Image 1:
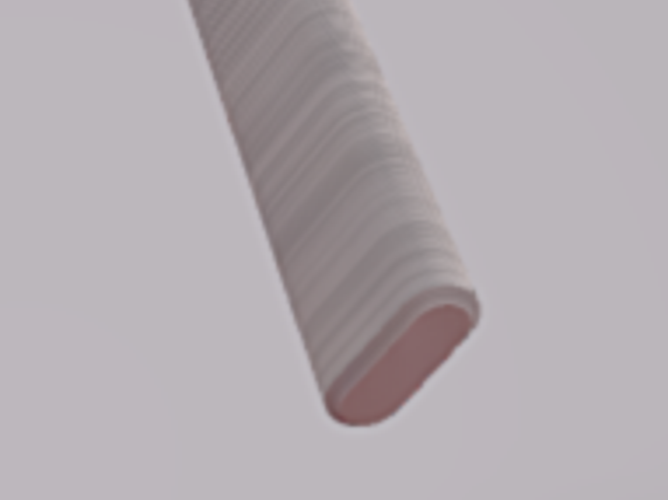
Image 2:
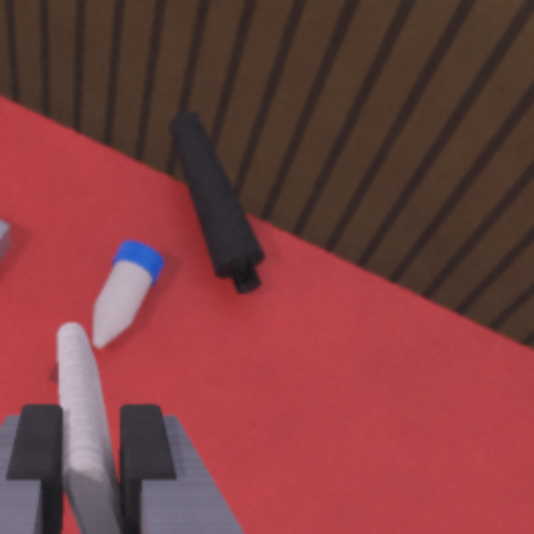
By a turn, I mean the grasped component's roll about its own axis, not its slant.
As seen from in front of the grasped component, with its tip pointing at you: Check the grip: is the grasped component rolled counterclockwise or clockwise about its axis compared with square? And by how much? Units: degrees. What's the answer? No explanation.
clockwise, 19°
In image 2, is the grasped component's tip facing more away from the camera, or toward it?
away
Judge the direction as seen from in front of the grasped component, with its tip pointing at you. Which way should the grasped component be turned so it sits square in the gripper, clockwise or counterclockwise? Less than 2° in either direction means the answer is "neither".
counterclockwise
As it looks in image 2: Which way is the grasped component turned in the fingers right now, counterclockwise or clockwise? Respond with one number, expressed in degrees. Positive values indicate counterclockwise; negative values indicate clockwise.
19
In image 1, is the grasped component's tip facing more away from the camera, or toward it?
toward
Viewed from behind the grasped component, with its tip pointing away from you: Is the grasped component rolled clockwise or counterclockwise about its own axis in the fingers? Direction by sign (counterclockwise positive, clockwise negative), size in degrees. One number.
19
